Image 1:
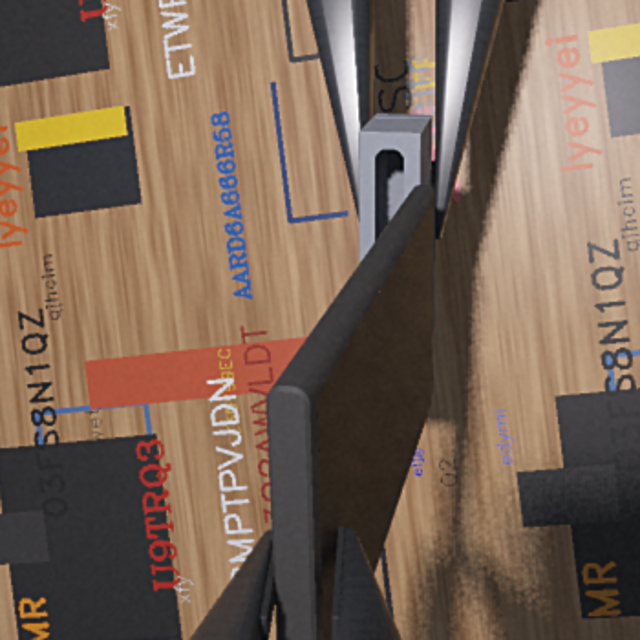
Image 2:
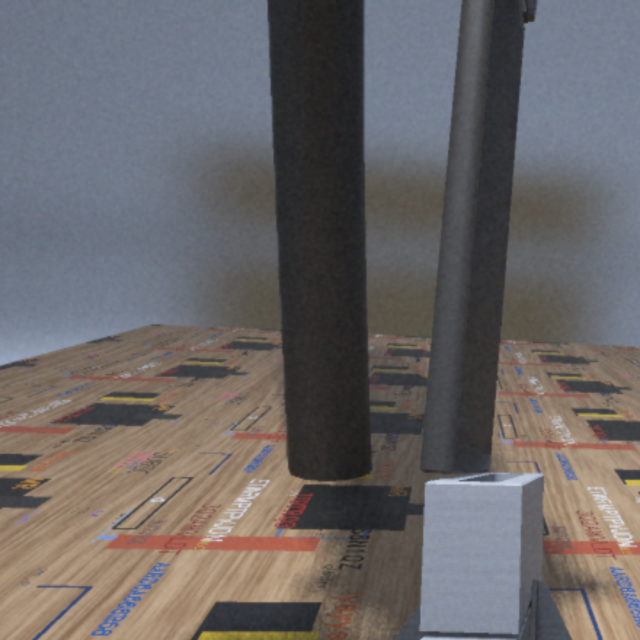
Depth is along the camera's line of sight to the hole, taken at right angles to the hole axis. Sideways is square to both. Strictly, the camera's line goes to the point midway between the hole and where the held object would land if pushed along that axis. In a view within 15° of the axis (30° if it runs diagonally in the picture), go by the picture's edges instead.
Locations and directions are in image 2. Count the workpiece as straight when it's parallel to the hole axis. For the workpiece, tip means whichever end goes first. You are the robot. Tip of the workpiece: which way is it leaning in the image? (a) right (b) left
b

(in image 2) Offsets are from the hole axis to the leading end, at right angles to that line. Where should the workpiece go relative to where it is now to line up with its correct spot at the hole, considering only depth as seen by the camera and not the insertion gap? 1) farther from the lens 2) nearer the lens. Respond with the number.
2

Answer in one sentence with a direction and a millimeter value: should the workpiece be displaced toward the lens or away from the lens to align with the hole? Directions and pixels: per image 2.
It should be displaced 10.2 mm toward the lens.

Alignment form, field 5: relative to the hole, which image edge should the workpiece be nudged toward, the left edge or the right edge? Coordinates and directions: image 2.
Right edge
